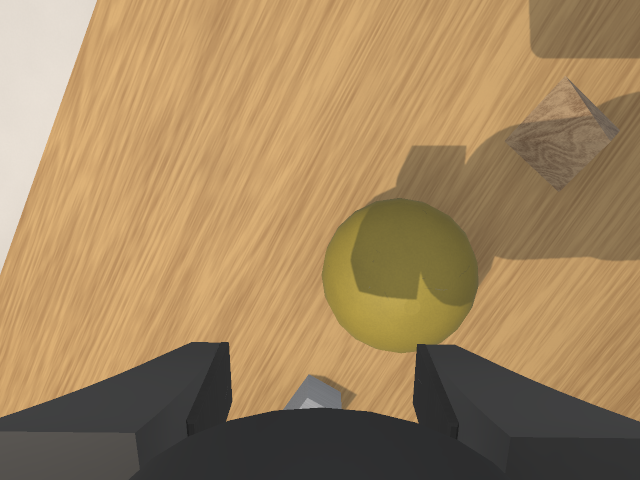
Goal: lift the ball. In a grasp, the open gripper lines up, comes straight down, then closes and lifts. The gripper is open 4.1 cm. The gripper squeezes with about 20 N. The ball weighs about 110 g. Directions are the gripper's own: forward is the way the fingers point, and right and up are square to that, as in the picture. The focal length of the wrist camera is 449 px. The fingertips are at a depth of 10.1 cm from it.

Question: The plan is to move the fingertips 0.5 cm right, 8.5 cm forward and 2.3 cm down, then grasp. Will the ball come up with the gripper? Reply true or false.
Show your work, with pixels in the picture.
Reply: Open fingertips: [287, 304] and [385, 305]
Their height above the table: 5.9 cm
Way in: a finger hits the ball at [403, 306].
Answer: false

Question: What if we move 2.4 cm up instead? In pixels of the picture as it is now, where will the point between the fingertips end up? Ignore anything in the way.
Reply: [323, 273]

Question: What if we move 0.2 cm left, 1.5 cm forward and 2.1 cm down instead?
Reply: [314, 407]
